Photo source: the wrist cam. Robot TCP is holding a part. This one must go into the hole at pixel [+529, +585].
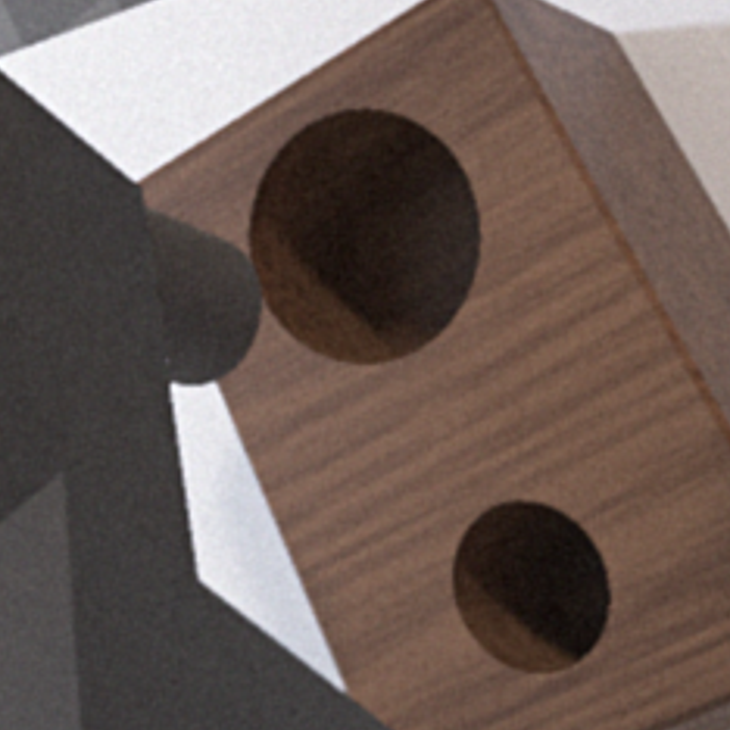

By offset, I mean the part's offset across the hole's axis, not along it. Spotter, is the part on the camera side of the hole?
No
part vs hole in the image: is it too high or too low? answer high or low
high
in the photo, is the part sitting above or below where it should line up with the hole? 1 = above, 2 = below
1
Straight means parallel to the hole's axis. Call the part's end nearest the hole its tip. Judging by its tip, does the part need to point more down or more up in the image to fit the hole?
up
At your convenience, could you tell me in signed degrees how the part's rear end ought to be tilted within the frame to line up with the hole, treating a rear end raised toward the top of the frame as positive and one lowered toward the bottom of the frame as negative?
-7°
